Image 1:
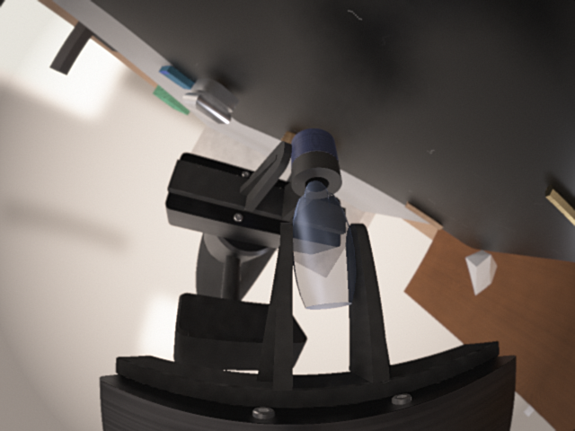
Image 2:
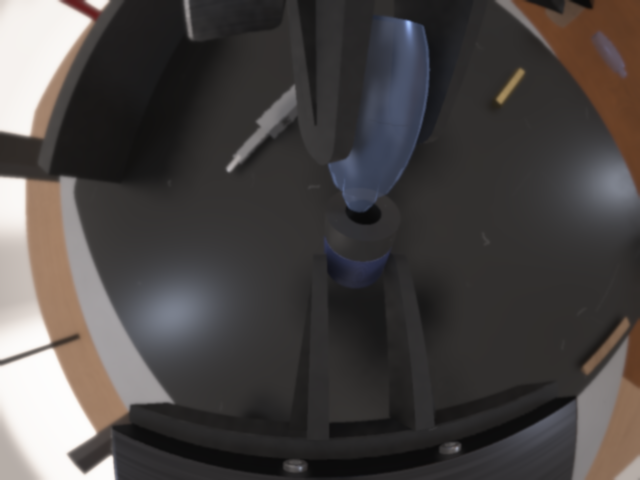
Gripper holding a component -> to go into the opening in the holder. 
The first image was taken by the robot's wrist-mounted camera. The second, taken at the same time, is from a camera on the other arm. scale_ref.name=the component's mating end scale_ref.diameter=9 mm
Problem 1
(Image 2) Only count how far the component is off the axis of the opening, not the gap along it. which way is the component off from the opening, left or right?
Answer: left
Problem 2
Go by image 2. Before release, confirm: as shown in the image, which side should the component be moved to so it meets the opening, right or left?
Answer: Right
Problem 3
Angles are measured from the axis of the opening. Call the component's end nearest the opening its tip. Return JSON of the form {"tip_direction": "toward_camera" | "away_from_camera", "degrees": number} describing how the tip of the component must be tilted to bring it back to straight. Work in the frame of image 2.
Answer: {"tip_direction": "away_from_camera", "degrees": 2}
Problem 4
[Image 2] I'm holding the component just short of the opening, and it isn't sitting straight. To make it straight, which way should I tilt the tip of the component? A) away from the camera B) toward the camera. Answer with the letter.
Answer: A
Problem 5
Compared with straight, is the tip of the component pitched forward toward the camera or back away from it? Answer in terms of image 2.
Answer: The tip is pitched forward toward the camera.
